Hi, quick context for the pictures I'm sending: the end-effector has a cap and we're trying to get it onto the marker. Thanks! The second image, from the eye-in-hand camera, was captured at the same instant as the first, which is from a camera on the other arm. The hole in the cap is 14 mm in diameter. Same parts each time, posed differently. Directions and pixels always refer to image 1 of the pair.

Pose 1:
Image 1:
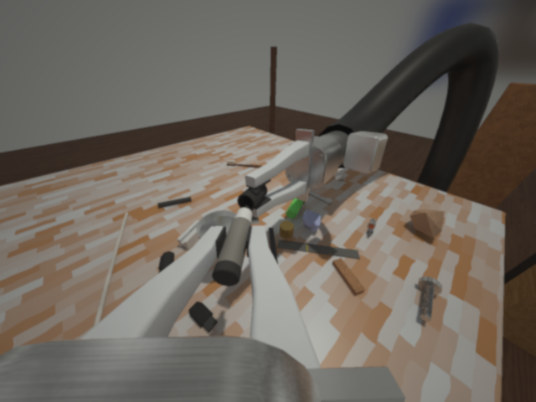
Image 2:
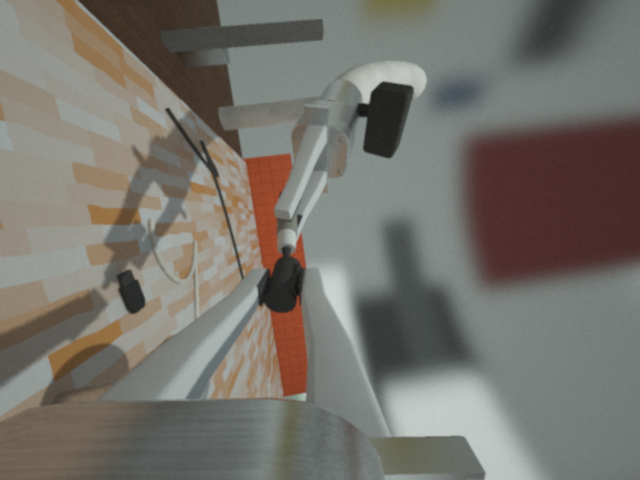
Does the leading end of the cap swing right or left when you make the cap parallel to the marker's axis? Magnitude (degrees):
right, 17.6°

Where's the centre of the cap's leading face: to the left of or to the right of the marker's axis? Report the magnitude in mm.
left, 1.8 mm

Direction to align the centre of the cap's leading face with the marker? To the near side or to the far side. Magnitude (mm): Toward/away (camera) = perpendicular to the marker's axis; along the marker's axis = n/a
far side, 0.7 mm
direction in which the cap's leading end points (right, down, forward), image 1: [-0.36, 0.44, -0.82]

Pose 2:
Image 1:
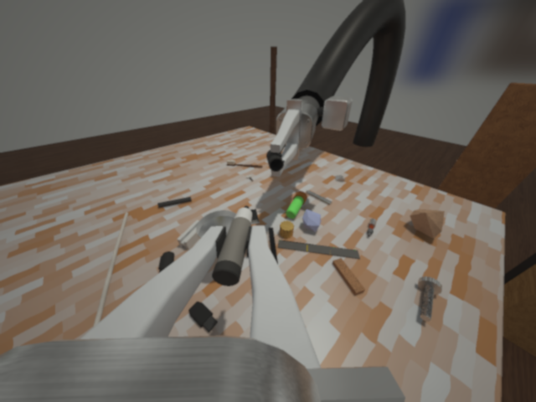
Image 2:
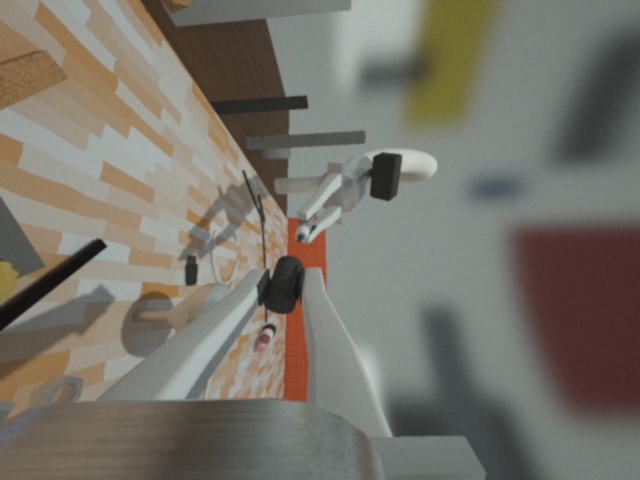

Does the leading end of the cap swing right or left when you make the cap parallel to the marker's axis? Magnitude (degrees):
left, 10.4°

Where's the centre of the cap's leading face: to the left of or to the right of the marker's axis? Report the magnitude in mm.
right, 19.6 mm

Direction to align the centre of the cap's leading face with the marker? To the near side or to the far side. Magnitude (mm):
far side, 13.3 mm
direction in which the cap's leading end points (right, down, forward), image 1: [0.11, 0.56, -0.82]

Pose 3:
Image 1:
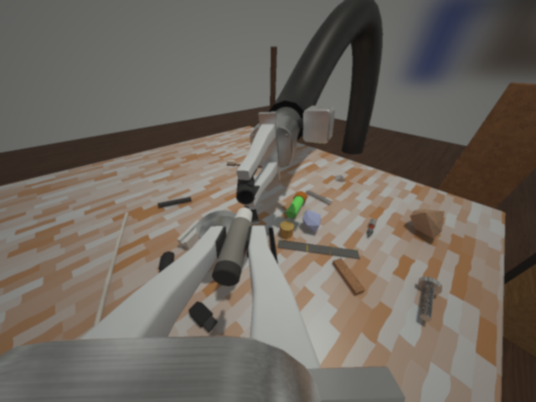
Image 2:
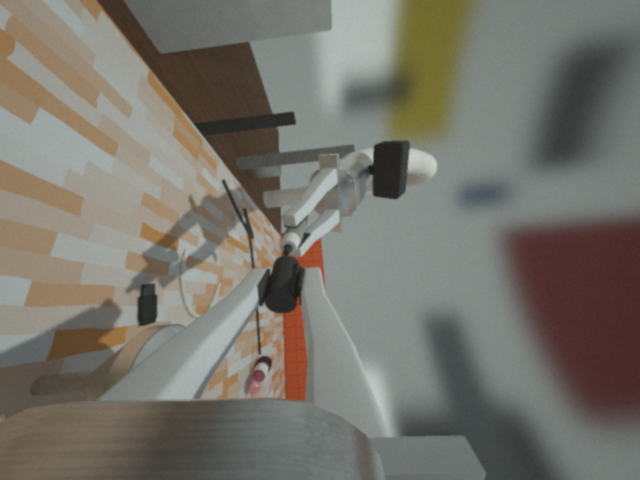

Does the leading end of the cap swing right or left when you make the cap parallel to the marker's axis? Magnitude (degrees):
left, 9.7°

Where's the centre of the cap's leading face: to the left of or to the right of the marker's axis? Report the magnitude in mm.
left, 3.5 mm

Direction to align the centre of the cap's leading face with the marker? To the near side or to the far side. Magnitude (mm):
far side, 1.7 mm
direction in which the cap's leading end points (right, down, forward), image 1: [0.08, 0.60, -0.79]
